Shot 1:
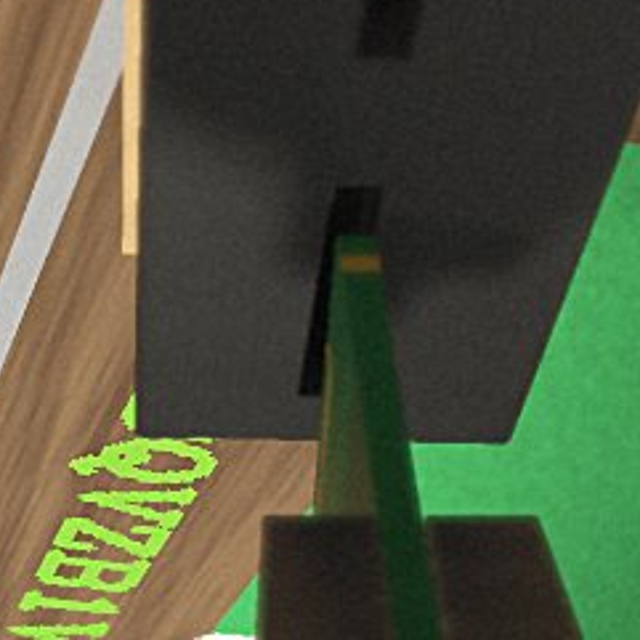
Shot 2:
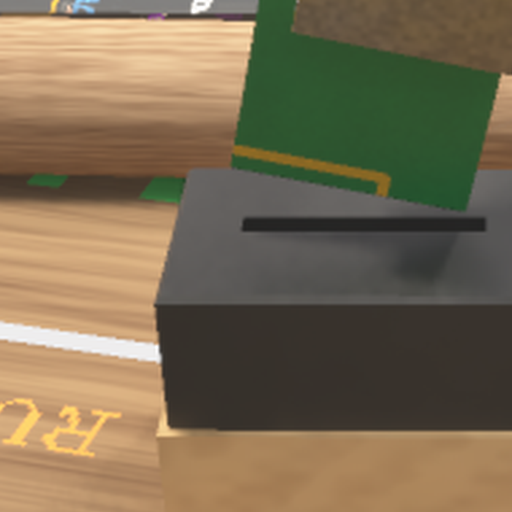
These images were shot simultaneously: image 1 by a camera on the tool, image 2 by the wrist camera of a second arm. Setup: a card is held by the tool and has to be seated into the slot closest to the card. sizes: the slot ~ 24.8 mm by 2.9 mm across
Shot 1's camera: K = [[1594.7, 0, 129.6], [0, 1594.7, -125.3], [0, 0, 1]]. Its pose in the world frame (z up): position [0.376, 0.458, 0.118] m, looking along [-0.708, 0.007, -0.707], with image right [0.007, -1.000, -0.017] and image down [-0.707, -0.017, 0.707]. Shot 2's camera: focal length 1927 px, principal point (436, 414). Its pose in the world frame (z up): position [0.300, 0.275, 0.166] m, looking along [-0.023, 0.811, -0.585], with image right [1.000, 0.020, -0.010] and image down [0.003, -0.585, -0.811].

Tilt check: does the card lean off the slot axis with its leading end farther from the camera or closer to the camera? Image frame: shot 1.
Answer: Farther
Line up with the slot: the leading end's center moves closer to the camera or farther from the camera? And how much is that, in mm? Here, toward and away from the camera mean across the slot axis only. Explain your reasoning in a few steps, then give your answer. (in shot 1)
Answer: Shot 1: leading end at (341, 378), slot at (336, 300)
Shot 2: leading end at (349, 186), slot at (363, 224)
Let g be the gap along the axis, d the offset away from shot 1's camera, and s the offset to the right in shot 1
s ≈ -0.1 mm
In shot 1 it looks 4.5 mm out along the axis: 0.87 g + 0.5 d = 4.5
In shot 2 it looks -1.3 mm across the axis (right is positive): -1.0 d + 0.07 s = -1.3
Solving: g = 4.4 mm, d = 1.3 mm
Answer: 1.3 mm closer
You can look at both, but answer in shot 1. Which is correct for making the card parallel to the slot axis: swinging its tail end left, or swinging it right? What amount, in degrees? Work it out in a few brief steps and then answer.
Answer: Leading end at (341, 378)
10 mm back along its center line: (360, 525)
If it were straight, that would be at (354, 546)
The difference has a component of 7.1 px right
At about 18.24 px/mm, that's 7.1 / 18.24 = 0.4 mm
Its tail end leans asin(0.4 / 10) = 2° that way, so its leading end points left
Answer: 2° left
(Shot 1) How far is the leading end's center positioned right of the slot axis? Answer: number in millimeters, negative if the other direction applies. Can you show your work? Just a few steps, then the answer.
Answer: Leading end at (341, 378), slot at (336, 300)
Gap along the axis ≈ 4.5 mm
Pushed straight in, it lands at (335, 311)
Its miss has a component of 2.1 px left
Scale that way ≈ 16.29 px/mm
Offset = 2.1 / 16.29 = 0.1 mm
Answer: -0.1
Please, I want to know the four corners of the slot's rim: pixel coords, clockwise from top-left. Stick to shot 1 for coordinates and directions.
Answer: (332, 185), (384, 186), (340, 397), (296, 396)
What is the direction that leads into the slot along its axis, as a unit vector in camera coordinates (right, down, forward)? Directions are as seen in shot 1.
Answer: [0.02, -0.71, 0.71]
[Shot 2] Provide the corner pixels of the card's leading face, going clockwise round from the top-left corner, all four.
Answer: (231, 158), (465, 203), (465, 213), (229, 168)
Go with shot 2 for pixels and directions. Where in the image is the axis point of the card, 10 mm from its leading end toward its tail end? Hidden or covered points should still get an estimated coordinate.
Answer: (367, 98)
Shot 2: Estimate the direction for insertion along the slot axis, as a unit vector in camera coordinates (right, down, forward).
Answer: [0.01, 0.81, 0.58]
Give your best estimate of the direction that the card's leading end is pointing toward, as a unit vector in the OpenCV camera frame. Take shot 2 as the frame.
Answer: [-0.21, 0.79, 0.58]
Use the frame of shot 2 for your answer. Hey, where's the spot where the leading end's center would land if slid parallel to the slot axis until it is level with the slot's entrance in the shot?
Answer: (350, 224)
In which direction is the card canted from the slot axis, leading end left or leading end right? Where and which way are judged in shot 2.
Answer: Left
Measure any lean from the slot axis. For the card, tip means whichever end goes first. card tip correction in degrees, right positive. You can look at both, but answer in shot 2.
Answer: 13
